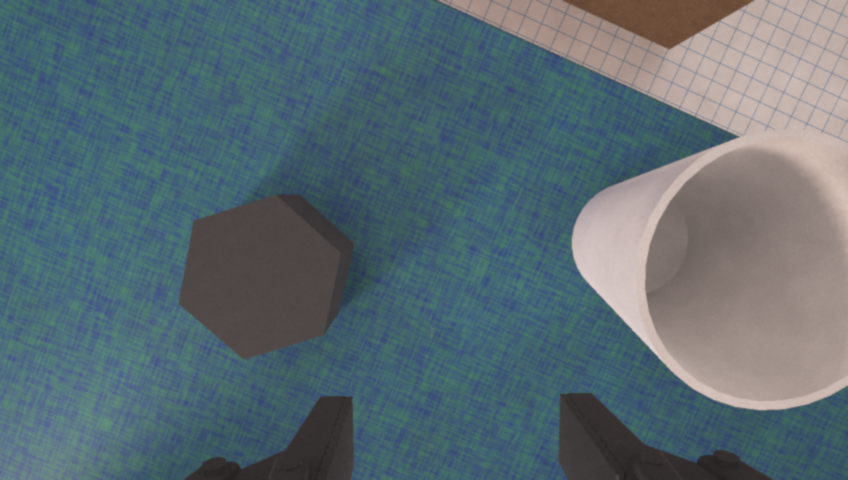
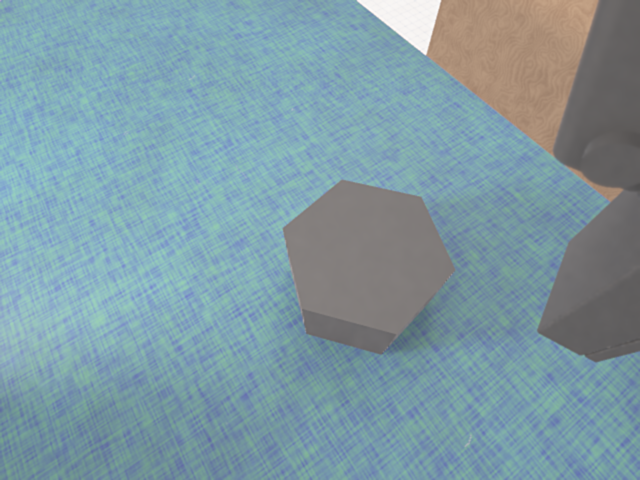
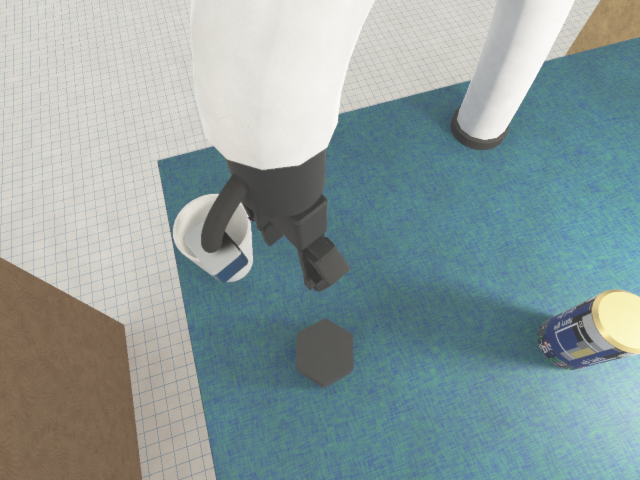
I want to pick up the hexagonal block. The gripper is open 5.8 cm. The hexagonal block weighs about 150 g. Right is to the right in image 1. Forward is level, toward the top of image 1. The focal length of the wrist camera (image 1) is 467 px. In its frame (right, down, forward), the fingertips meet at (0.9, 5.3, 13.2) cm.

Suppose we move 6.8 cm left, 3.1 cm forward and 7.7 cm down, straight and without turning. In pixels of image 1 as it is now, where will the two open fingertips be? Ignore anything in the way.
(220, 274) and (353, 273)

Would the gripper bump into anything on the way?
No.
